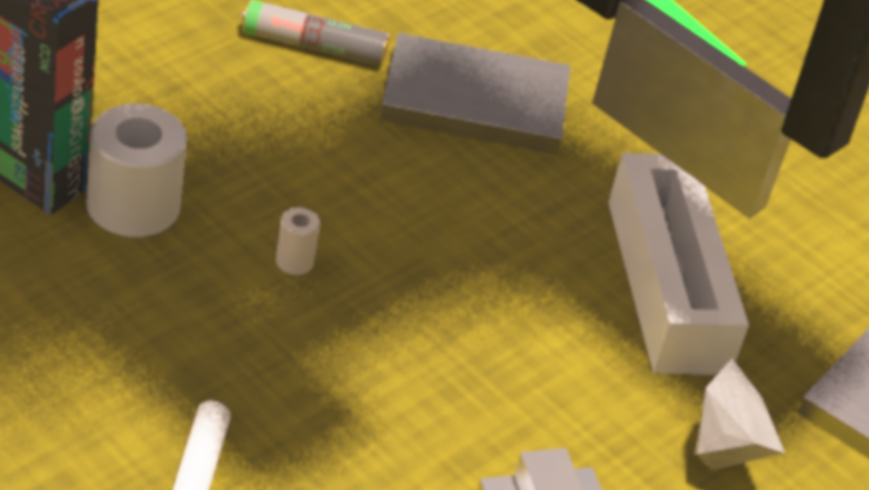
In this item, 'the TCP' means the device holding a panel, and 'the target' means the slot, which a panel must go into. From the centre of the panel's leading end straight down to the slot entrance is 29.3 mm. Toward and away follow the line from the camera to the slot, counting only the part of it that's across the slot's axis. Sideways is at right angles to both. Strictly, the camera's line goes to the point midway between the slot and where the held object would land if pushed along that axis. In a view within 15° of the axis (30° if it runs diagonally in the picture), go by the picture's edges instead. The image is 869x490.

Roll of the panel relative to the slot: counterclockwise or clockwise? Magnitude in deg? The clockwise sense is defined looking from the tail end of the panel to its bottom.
Counterclockwise, 39 degrees
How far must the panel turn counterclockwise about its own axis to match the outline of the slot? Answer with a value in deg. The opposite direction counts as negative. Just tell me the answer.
-39
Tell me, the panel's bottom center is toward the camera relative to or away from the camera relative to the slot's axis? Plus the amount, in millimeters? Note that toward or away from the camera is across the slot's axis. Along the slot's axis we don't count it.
Toward, 3.7 mm
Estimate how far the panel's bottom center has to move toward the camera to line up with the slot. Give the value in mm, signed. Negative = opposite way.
-3.7
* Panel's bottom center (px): [676, 155]
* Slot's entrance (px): [683, 236]
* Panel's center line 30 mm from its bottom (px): [704, 68]
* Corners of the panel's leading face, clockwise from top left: [591, 104], [607, 94], [765, 208], [749, 219]
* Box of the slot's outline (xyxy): [650, 168, 719, 310]
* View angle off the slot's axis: 49 degrees
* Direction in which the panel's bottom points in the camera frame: [-0.08, 0.74, 0.67]
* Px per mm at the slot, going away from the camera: 2.5
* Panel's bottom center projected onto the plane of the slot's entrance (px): [651, 236]
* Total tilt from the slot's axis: 2 degrees
